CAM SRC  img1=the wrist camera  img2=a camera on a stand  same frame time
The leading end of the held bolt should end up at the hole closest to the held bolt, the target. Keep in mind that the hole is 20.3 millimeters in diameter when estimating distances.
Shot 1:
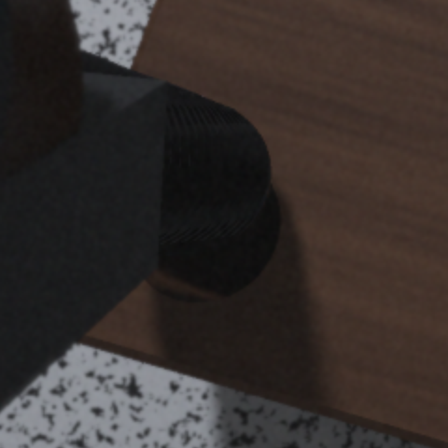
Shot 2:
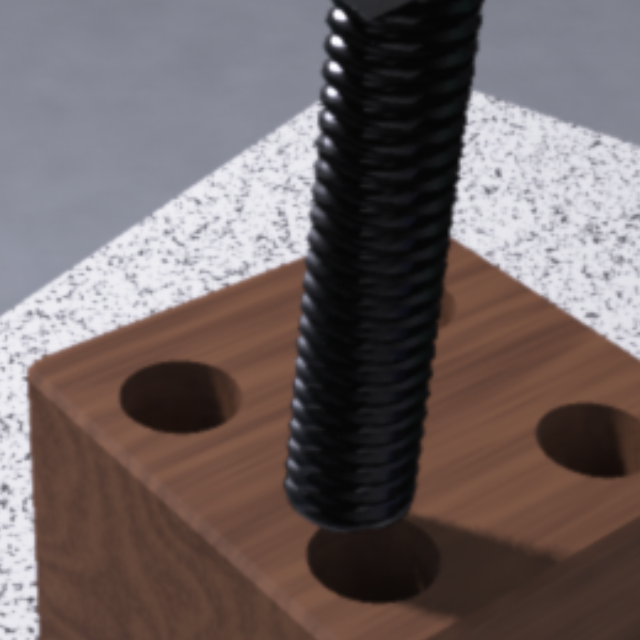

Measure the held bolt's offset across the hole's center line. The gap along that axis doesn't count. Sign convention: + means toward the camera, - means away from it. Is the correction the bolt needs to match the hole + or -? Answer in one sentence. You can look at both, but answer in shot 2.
The correction is +.
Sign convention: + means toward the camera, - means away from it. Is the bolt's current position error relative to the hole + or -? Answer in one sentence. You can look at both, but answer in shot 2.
The error is -.
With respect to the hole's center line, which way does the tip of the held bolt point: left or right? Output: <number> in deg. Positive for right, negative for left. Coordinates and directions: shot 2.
-1.2
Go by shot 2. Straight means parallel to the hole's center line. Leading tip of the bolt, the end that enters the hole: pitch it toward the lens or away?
Away
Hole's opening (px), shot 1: [202, 224]
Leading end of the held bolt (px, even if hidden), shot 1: [195, 176]
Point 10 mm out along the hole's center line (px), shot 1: [180, 222]
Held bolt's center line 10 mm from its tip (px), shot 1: [174, 172]
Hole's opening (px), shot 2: [373, 556]
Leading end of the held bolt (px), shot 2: [348, 494]
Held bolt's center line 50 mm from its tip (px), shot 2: [383, 201]
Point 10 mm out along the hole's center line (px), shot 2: [378, 505]
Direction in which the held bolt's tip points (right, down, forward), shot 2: [-0.12, 0.83, 0.55]
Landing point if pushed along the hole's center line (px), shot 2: [345, 537]
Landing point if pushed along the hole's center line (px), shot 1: [214, 179]
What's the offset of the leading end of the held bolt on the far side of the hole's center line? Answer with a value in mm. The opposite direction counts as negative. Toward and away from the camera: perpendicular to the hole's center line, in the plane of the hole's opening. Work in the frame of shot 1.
0
